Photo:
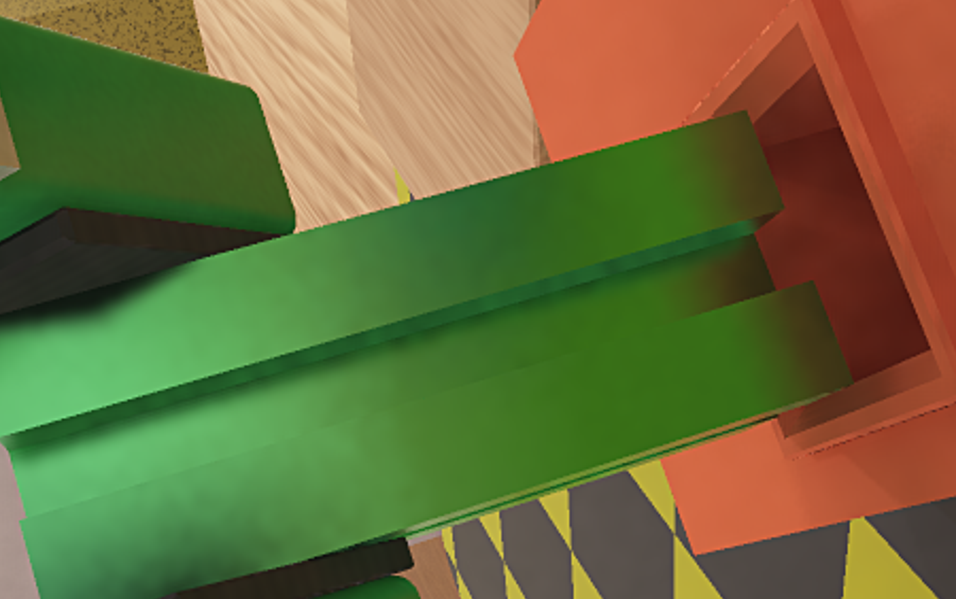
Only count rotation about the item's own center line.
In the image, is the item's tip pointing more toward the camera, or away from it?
away

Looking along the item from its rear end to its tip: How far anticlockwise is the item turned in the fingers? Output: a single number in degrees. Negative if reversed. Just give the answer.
0.0
